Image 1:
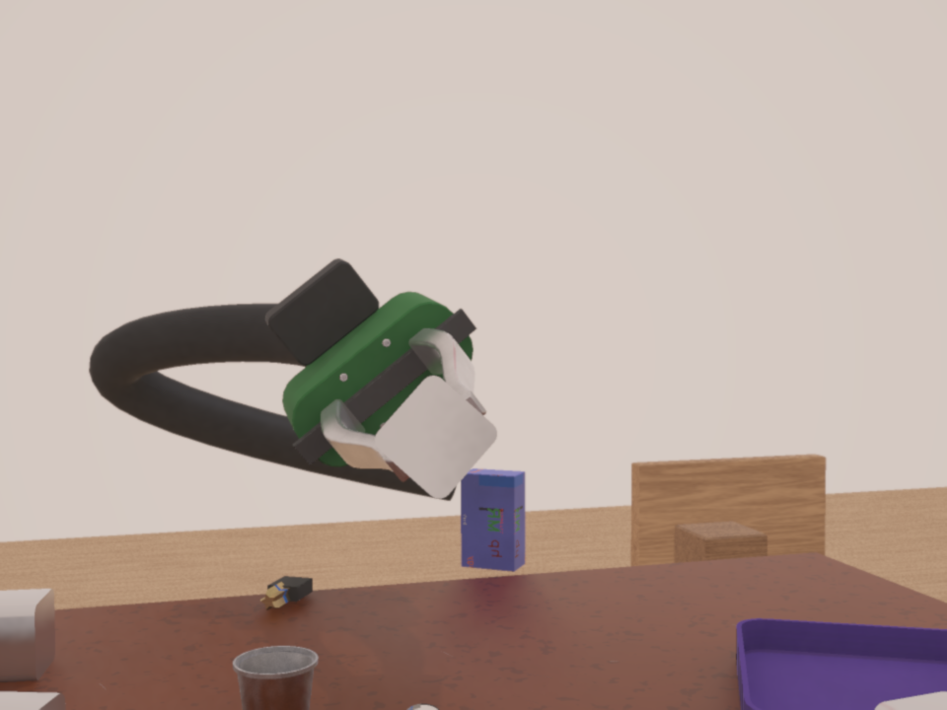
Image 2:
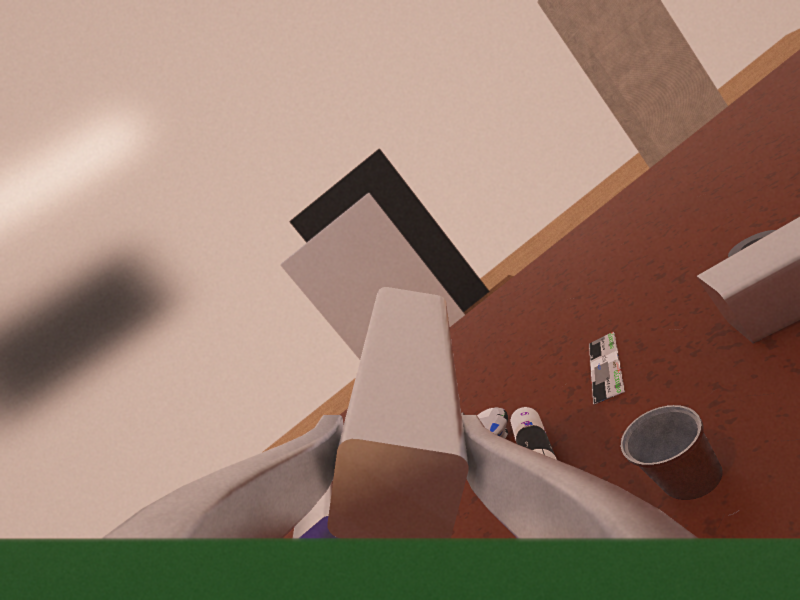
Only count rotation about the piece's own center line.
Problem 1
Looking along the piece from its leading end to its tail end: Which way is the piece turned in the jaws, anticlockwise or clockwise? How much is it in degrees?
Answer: Anticlockwise, 9.0 deg
